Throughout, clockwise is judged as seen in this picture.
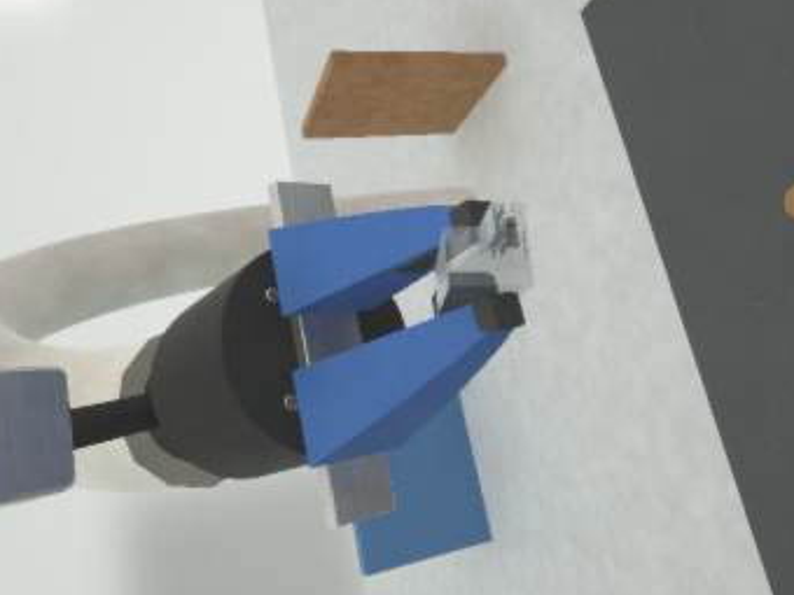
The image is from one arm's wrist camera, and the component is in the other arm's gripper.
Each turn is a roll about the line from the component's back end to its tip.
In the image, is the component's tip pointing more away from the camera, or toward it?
toward
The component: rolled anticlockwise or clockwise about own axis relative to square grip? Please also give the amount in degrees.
10° clockwise
